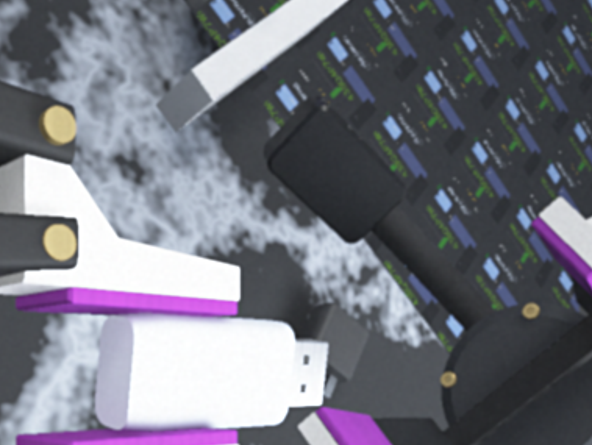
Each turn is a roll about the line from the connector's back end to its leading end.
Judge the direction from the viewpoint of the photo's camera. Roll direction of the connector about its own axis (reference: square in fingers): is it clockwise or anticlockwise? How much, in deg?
clockwise, 8.8 degrees

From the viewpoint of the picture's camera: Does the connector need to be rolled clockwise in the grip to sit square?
no

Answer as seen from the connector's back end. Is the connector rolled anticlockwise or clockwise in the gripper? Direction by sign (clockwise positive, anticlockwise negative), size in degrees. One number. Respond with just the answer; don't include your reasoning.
8.8
